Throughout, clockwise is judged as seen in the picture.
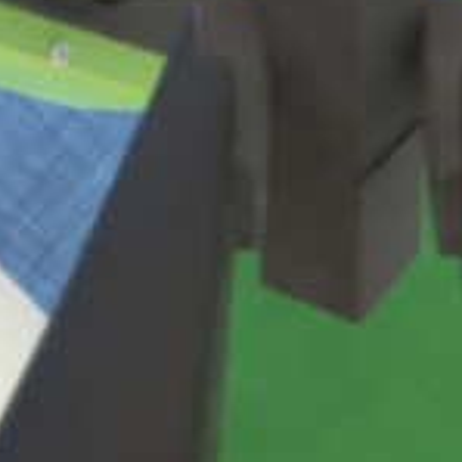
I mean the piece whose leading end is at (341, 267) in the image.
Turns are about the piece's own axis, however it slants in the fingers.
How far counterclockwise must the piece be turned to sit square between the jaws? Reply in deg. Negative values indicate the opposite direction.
30.1
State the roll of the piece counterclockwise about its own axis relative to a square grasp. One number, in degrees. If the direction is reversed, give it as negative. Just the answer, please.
-30.1
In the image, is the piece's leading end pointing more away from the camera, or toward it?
away
